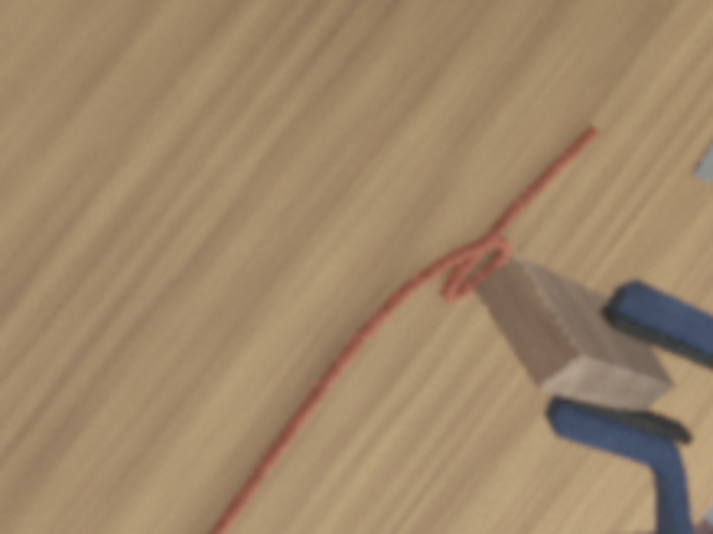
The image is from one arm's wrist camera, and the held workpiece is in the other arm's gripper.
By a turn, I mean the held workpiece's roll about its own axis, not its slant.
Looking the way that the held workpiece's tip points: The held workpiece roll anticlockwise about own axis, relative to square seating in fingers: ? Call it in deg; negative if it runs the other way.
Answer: 21
